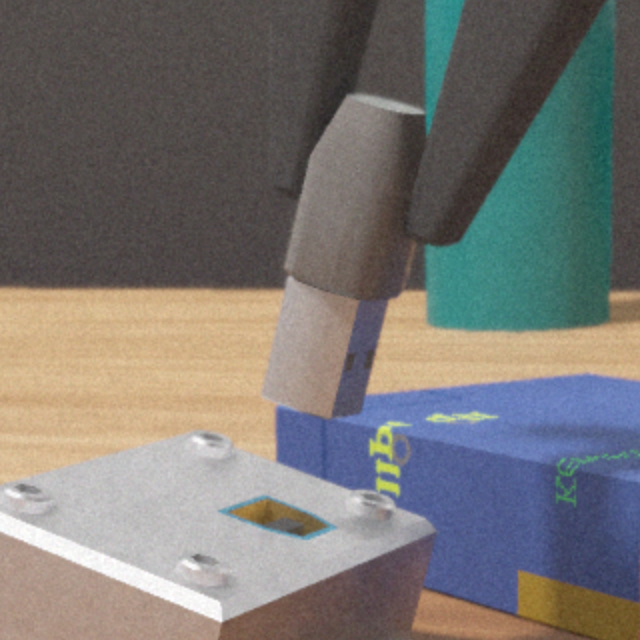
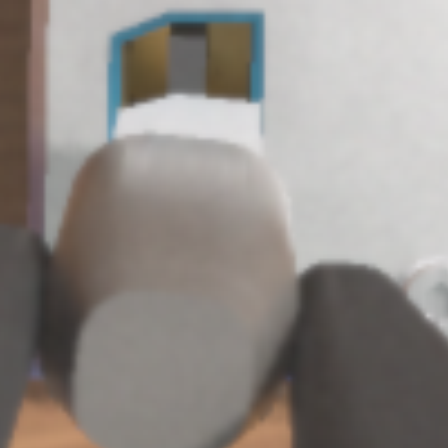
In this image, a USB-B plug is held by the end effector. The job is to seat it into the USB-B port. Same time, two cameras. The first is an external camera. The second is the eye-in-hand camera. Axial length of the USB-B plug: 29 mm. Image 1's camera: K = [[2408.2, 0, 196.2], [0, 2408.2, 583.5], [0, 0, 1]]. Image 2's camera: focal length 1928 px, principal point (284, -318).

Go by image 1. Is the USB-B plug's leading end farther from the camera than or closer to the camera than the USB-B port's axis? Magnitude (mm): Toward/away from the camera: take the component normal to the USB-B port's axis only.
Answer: 1 mm farther
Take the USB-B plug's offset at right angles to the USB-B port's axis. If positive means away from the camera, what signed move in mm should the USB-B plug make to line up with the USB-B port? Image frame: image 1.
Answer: -1 mm
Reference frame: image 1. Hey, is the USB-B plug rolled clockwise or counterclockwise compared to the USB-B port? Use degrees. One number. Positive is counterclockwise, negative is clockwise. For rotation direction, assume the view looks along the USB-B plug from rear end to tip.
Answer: -6
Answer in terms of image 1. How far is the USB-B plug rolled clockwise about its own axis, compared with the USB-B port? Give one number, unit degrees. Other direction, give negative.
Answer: 6
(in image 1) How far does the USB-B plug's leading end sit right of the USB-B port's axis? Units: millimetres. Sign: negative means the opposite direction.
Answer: 0
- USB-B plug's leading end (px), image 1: (313, 405)
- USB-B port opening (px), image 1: (281, 518)
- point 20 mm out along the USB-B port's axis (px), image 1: (329, 320)
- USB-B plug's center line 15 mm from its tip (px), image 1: (350, 253)
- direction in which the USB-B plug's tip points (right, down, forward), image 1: [-0.21, 0.92, 0.32]
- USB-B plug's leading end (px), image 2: (181, 168)
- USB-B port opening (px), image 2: (185, 93)
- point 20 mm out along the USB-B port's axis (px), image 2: (175, 188)
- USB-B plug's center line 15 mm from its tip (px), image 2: (173, 258)
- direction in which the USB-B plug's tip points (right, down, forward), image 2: [-0.03, -0.02, 1.00]
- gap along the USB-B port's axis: 11 mm
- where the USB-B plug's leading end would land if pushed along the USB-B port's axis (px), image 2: (187, 117)
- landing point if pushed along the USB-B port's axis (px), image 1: (287, 515)
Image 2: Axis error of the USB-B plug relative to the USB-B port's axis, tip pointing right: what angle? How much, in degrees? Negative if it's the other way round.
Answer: 0
